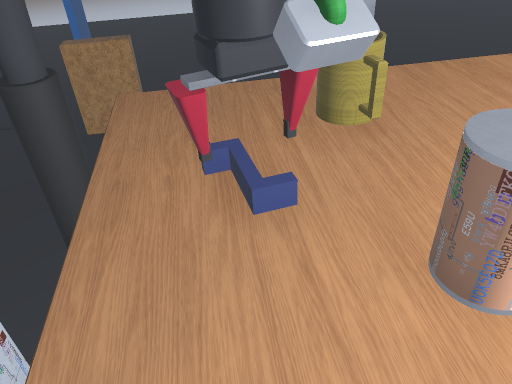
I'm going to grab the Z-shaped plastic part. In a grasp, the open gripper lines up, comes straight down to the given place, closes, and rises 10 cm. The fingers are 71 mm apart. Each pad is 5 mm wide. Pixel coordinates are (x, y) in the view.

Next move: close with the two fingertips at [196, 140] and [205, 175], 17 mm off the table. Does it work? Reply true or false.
true
